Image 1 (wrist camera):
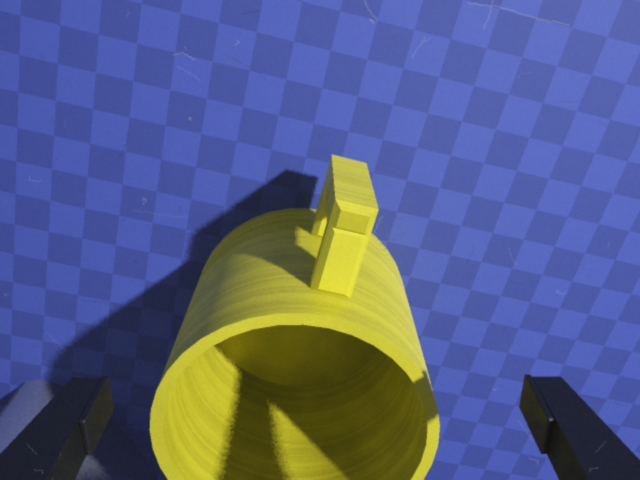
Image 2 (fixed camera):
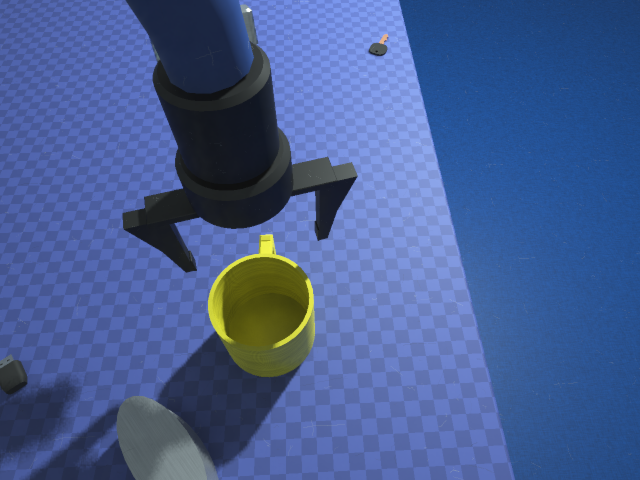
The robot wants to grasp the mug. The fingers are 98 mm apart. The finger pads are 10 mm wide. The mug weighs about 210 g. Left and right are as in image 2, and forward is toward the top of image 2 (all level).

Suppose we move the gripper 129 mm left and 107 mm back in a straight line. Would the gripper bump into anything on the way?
No.
